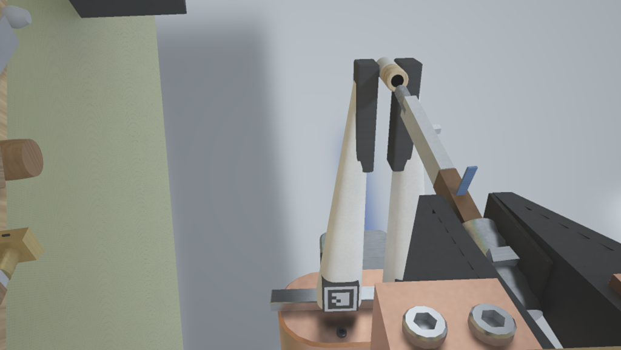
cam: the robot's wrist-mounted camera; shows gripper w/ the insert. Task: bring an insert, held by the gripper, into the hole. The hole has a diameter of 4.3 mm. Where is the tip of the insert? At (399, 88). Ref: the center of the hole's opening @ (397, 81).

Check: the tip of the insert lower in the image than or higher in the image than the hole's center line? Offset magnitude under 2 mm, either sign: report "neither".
neither
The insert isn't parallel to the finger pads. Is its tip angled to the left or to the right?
Left
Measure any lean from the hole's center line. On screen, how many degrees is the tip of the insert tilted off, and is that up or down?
19°, up
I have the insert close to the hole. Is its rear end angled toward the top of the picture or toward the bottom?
Bottom
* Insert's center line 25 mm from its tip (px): (427, 145)
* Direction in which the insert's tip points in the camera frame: [-0.13, -0.73, 0.67]
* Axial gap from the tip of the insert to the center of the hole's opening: 11.4 mm
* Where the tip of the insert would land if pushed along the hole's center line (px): (391, 79)
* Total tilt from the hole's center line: 20°
